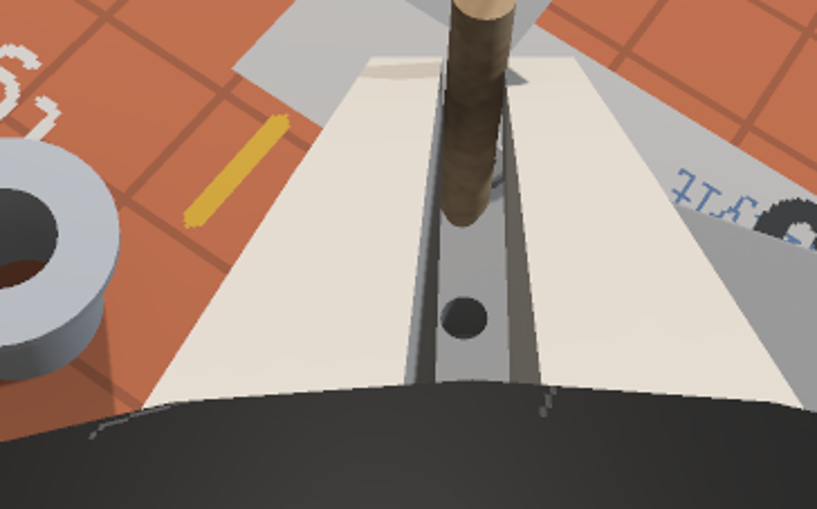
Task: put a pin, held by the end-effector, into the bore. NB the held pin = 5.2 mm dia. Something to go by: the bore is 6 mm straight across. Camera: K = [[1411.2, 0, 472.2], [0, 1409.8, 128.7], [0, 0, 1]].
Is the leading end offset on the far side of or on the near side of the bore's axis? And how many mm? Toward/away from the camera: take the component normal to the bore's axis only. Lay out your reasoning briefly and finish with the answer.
Leading end at (461, 212), bore at (464, 317)
Gap along the axis ≈ 37.8 mm
Pushed straight in, it lands at (463, 370)
Its miss has a component of 52.1 px to the near side
Scale that way ≈ 7.36 px/mm
Offset = 52.1 / 7.36 = 7.1 mm
Answer: near side, 7.1 mm
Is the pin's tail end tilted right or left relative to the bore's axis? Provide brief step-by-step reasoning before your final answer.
Leading end at (461, 212)
30 mm back along its center line: (481, 27)
If it were straight, that would be at (459, 28)
The difference has a component of 21.8 px right
At about 12.06 px/mm, that's 21.8 / 12.06 = 1.8 mm
Its tail end leans asin(1.8 / 30) = 3° that way, so its leading end points left
Answer: right
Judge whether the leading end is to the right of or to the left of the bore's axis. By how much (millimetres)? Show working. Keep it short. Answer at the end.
Leading end at (461, 212), bore at (464, 317)
Gap along the axis ≈ 37.8 mm
Pushed straight in, it lands at (463, 370)
Its miss has a component of 0.9 px left
Scale that way ≈ 8.06 px/mm
Offset = 0.9 / 8.06 = 0.1 mm
Answer: left, 0.1 mm
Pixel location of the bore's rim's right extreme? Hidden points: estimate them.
(487, 317)
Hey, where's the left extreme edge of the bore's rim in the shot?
(440, 318)
